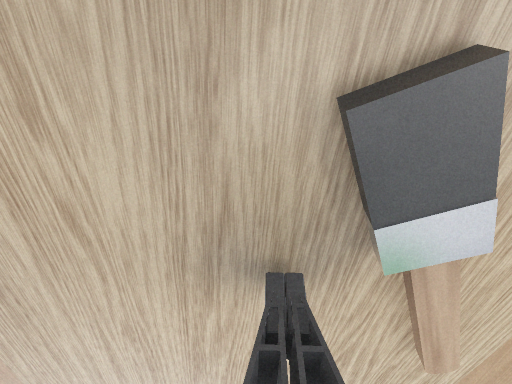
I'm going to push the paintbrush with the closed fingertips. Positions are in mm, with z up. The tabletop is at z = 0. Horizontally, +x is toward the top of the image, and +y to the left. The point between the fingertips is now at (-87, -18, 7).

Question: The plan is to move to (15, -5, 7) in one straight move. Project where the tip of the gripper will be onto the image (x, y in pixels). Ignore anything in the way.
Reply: (254, 23)

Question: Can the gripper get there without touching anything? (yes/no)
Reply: yes

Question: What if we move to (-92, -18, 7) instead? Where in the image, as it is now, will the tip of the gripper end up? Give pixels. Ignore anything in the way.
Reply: (282, 293)

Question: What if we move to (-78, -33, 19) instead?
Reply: (325, 298)
